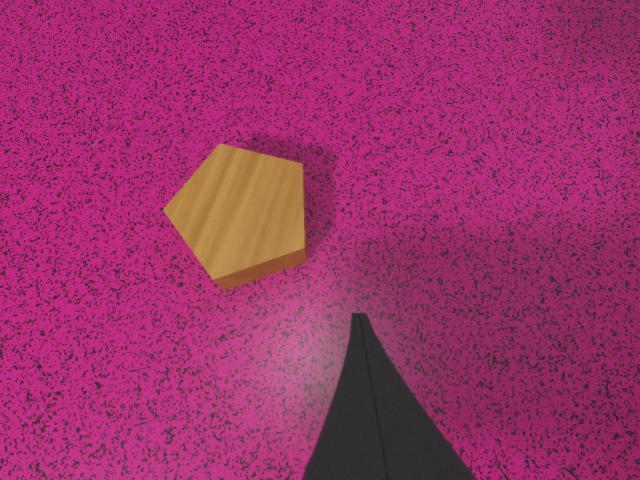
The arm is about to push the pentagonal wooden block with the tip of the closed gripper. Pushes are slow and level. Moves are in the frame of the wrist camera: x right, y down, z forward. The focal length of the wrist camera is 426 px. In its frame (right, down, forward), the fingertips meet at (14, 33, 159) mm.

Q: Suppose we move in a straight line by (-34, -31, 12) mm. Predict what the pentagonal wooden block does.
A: It slides along with almost no turn.

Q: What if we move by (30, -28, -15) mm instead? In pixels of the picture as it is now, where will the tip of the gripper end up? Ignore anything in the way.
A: (451, 253)
